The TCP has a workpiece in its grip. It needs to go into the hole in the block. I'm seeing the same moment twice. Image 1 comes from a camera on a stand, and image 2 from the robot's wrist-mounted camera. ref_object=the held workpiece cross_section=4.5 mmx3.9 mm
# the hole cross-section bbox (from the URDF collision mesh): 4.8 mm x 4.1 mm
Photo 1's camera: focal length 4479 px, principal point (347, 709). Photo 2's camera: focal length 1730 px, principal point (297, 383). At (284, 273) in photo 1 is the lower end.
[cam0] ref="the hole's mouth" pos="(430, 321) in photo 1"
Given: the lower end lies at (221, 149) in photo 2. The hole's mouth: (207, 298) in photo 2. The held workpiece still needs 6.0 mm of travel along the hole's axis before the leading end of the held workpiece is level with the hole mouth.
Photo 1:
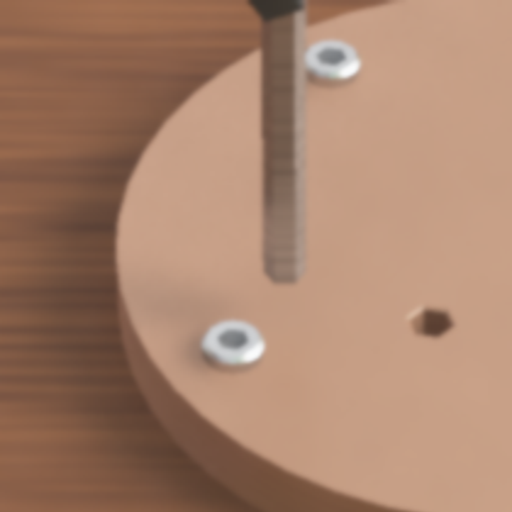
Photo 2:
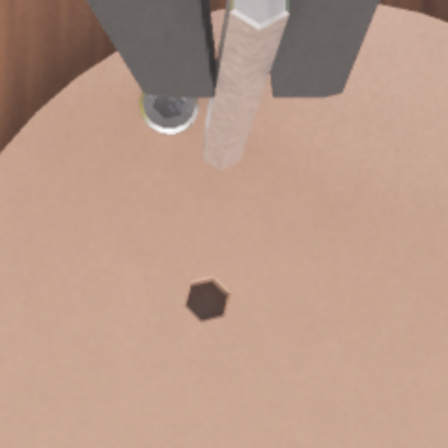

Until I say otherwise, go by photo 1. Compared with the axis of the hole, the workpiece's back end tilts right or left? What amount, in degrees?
0 degrees

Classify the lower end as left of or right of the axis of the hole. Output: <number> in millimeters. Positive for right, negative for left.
-15.1

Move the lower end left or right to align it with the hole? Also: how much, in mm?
Right, 15.1 mm

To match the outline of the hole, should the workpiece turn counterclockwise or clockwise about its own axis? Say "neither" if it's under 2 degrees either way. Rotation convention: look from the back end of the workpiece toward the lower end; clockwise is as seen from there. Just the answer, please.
Clockwise

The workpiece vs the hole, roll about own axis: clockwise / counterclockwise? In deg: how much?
Counterclockwise, 14 degrees

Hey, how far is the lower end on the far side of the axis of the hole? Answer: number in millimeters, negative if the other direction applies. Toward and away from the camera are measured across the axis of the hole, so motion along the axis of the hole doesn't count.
+0.5

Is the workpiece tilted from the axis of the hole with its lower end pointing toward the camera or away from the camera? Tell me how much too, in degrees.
0 degrees
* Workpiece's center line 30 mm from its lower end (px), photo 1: (283, 40)
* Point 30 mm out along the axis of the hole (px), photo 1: (436, 93)
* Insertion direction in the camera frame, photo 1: [-0.01, 0.68, 0.73]
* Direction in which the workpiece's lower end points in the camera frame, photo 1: [-0.01, 0.68, 0.73]
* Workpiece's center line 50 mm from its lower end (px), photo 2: (247, 46)
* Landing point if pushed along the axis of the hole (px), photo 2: (219, 158)
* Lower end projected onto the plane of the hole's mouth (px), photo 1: (284, 317)
